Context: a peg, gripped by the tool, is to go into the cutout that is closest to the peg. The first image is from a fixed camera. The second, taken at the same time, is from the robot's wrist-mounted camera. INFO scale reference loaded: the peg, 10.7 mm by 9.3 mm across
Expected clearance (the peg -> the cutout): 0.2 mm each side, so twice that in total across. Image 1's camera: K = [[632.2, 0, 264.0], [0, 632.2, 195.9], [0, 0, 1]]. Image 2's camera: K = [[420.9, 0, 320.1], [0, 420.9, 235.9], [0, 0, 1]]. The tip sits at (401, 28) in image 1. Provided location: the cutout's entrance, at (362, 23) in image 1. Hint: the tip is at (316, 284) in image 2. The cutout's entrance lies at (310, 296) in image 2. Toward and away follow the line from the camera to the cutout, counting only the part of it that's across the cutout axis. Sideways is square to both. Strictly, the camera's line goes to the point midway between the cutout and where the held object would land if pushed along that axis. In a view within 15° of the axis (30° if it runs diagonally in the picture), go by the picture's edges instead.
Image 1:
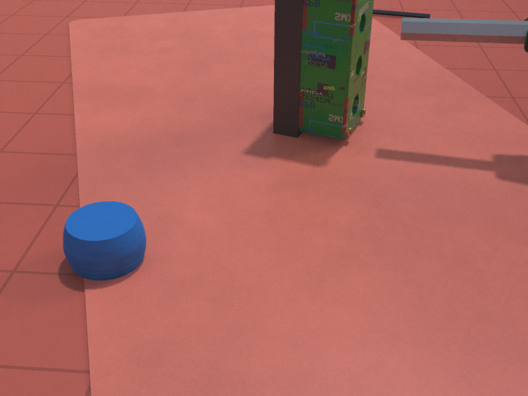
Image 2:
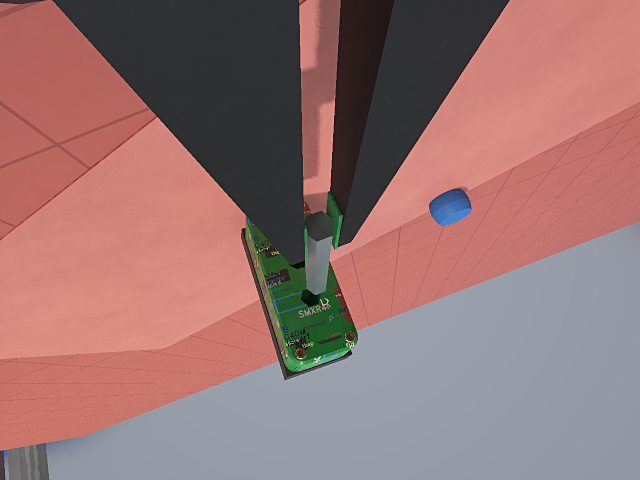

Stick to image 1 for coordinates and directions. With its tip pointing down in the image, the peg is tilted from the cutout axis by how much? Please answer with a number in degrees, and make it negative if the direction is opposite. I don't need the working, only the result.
+5

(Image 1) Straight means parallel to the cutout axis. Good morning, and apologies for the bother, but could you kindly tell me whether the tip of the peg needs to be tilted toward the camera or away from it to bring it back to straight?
Away

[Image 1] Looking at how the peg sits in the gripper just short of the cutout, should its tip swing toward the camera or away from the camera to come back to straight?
Its tip should swing 9° away from the camera.

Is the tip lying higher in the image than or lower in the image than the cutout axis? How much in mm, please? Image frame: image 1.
lower, 0.1 mm
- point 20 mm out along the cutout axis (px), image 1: (402, 28)
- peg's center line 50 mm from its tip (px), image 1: (509, 32)
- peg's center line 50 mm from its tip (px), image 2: (317, 253)
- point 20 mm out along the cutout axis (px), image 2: (317, 284)
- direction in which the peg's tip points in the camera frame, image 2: [-0.02, 0.34, 0.94]
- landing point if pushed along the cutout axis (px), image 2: (310, 296)
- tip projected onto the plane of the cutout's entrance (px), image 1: (362, 23)
